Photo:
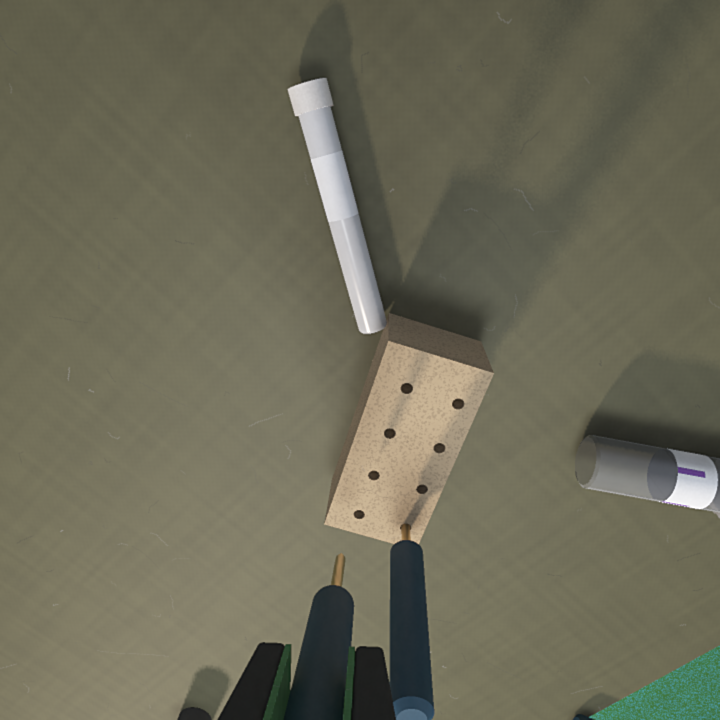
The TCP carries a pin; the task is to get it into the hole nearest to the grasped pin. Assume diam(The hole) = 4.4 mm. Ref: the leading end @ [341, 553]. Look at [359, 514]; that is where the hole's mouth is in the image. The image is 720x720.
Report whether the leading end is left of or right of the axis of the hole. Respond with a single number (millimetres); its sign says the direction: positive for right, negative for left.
-5.1

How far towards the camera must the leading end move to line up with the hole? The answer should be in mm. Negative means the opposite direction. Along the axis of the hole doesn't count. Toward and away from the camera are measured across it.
2.9

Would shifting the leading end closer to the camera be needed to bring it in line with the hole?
Yes

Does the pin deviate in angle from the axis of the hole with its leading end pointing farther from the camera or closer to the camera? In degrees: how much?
22 degrees farther

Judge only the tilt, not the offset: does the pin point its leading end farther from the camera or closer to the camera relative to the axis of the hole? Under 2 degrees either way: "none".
Farther

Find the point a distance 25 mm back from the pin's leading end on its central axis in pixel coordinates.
[336, 582]

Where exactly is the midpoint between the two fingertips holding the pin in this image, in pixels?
[319, 690]

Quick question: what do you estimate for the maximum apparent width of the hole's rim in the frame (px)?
11

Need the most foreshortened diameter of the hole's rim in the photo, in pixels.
9

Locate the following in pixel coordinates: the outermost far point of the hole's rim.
[358, 519]

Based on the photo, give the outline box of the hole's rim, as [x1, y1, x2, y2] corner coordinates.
[353, 510, 364, 519]

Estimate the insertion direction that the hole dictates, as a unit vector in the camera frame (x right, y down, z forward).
[0.05, -0.38, 0.92]

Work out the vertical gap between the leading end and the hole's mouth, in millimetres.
19.0

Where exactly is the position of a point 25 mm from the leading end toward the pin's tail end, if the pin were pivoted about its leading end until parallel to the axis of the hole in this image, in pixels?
[334, 609]

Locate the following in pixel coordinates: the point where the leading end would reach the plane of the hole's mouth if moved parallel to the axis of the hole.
[345, 519]

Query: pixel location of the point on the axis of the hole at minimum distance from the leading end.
[356, 548]

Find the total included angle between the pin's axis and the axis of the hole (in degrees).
22
